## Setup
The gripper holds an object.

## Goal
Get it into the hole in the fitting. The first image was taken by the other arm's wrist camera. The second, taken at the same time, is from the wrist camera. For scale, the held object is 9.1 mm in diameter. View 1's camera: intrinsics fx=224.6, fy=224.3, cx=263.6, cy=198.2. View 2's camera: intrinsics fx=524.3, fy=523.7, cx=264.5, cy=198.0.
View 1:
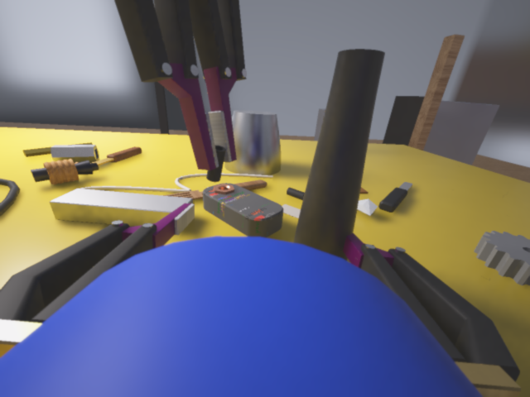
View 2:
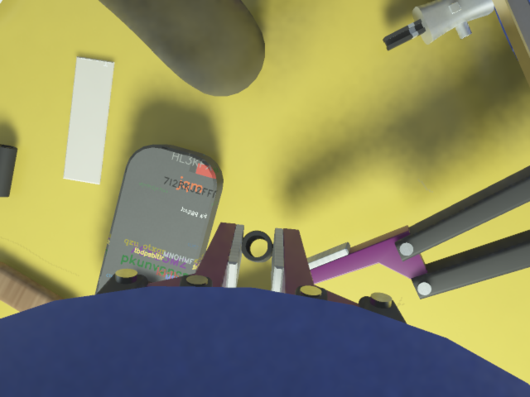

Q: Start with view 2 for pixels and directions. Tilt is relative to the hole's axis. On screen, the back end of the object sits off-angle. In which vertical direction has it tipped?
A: Up
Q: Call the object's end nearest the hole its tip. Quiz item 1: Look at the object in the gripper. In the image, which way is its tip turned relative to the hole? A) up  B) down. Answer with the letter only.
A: B
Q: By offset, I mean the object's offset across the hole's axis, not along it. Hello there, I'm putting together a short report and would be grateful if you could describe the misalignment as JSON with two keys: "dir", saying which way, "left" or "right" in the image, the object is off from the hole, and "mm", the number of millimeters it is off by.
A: {"dir": "right", "mm": 51}
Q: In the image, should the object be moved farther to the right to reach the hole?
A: No
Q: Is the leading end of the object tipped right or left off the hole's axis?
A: left
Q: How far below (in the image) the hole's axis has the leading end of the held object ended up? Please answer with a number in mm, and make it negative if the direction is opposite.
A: -30
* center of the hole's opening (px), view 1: (223, 187)
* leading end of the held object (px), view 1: (213, 178)
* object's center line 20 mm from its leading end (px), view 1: (218, 150)
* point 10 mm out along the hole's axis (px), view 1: (223, 177)
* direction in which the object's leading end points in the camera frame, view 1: [-0.26, 0.81, 0.53]
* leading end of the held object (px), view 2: (260, 248)
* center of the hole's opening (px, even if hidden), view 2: (139, 303)
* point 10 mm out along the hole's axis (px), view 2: (131, 311)
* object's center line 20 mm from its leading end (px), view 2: (256, 246)
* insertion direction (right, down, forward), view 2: [0.08, -0.11, 0.99]
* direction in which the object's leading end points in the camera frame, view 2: [0.04, 0.13, 0.99]
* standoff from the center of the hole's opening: 31 mm
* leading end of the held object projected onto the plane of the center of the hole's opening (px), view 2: (266, 232)
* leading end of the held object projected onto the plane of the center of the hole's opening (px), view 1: (214, 219)
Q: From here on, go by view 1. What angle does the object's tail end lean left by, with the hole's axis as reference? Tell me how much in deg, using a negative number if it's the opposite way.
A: -10
